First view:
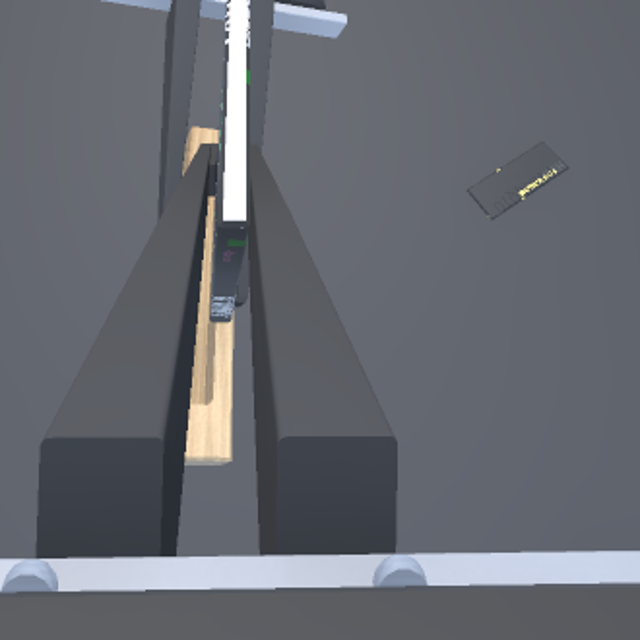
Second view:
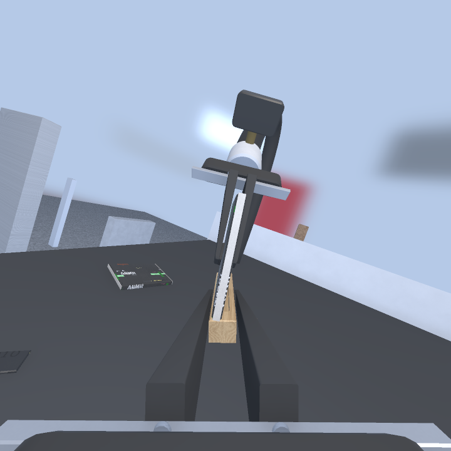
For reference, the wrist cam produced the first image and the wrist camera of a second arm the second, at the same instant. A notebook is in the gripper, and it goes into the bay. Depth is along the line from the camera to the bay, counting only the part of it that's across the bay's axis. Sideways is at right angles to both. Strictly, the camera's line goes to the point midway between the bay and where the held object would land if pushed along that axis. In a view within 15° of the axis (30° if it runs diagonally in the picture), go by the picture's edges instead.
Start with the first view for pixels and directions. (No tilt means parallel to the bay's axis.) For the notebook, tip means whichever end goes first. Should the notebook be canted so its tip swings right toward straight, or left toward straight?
Left
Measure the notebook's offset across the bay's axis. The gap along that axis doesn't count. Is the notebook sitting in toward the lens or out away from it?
out
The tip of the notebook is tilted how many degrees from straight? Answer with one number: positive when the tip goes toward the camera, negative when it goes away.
-6°
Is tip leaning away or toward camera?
away
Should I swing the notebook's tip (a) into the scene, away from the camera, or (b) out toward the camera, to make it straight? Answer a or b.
b
